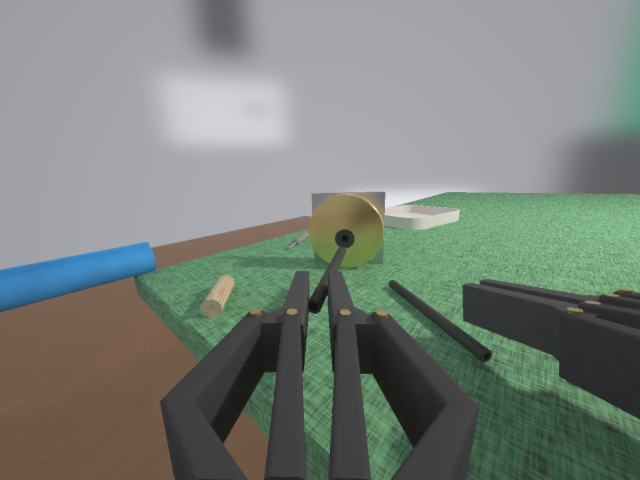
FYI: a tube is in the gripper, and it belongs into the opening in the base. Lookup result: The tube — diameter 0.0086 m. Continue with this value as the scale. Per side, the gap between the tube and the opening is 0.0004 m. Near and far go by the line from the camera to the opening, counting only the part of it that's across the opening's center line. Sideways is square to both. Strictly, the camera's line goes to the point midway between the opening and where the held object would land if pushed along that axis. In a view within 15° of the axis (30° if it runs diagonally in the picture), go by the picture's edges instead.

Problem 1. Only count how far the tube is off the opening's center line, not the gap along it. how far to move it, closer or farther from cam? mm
farther, 5 mm
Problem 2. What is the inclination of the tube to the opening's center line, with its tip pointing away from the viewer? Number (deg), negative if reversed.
0
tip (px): (341, 250)
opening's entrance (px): (344, 239)
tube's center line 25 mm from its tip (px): (337, 259)
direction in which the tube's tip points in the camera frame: [0.25, -0.26, 0.93]
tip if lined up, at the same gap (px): (336, 253)
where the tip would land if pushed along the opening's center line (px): (348, 236)
